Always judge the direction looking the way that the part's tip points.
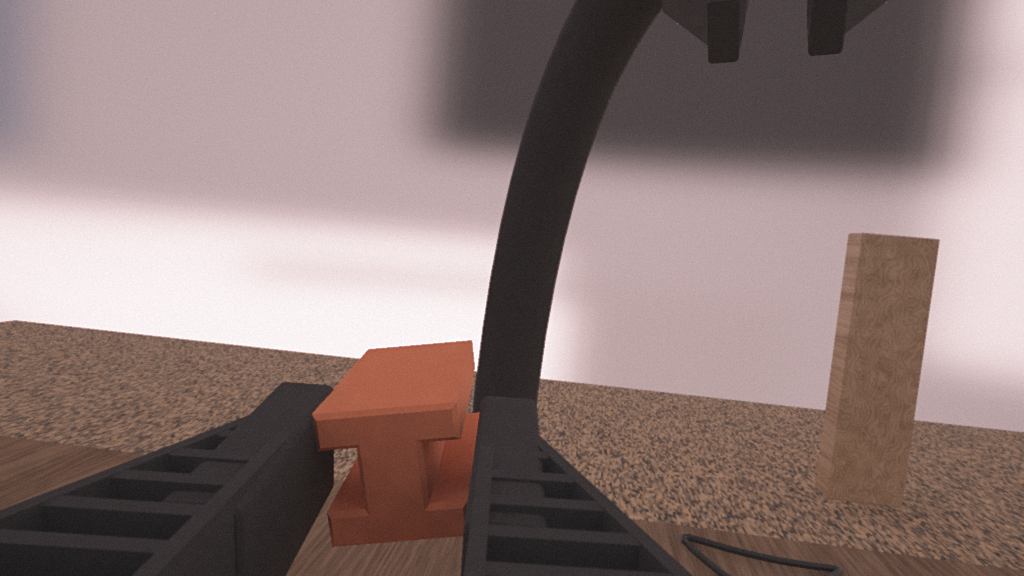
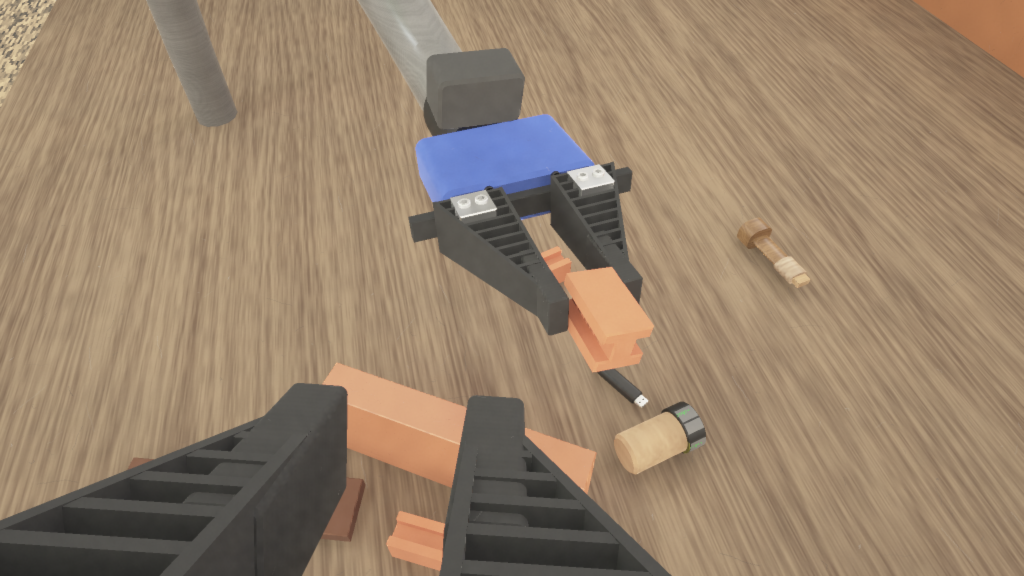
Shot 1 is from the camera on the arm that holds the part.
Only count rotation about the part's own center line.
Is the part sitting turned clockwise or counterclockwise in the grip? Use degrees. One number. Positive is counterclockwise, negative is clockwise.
+9.3
